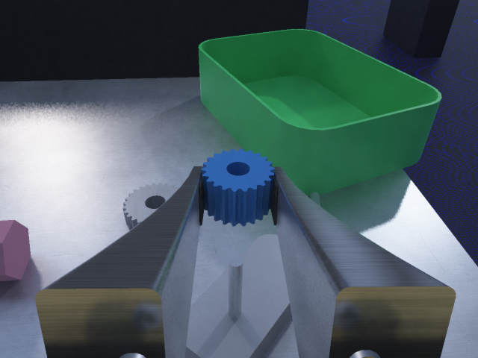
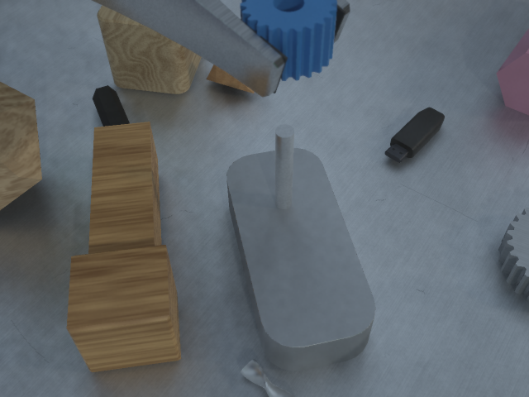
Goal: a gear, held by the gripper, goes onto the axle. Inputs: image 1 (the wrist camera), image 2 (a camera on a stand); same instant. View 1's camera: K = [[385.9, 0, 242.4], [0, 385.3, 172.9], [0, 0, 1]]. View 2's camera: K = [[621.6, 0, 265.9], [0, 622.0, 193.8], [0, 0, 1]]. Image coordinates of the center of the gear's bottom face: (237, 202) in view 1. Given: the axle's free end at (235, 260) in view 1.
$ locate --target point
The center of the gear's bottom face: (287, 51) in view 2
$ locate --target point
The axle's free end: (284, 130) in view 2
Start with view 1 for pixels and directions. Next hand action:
It's lined up and straight, so slide it straight on.
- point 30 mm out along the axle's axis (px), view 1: (236, 208)
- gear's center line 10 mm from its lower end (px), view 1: (237, 181)
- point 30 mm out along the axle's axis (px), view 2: (286, 57)
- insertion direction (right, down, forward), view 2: [0.01, 0.63, 0.77]
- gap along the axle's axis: 32 mm
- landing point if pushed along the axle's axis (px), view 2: (285, 132)
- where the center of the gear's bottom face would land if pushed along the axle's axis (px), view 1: (236, 259)
